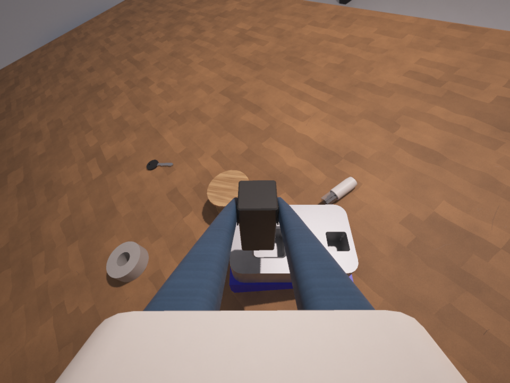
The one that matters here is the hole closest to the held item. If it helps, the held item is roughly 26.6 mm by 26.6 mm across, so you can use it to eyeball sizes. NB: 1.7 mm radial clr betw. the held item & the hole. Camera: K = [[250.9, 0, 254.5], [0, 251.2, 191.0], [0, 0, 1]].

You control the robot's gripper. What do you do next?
Tilt the held item's back end 6° closer to the camera, pivoting on its tip. Move the held item 10.3 mm right and 12.3 mm farther from the camera. Then push it straight in.
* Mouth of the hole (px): (268, 241)
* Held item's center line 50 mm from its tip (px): (257, 198)
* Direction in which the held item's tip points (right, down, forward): [0.01, 0.66, 0.75]
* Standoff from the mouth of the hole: 36.2 mm
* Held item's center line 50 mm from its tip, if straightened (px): (257, 204)
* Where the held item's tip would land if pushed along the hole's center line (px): (257, 252)
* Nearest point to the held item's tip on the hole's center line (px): (270, 224)
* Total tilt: 6°
